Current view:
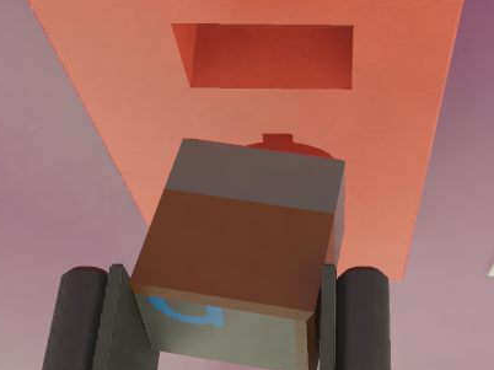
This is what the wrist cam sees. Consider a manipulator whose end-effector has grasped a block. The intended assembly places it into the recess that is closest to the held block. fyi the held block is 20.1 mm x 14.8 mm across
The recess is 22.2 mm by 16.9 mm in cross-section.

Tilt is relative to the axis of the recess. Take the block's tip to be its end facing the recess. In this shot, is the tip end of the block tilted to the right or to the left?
It's tilted to the right.
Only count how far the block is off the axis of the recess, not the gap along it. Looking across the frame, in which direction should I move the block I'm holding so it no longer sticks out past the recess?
To the left.
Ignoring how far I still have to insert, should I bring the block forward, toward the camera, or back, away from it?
I should bring it forward.
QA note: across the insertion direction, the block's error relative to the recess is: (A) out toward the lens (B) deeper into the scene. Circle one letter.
B
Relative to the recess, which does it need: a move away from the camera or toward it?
toward
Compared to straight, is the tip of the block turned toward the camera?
No
